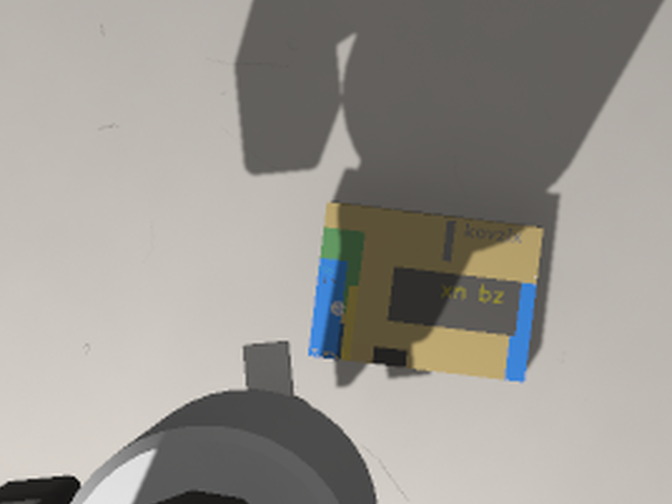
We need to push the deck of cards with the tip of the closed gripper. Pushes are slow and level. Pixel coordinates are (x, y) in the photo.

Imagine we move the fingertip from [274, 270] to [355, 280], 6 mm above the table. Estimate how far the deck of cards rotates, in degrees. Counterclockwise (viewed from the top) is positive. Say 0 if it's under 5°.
0
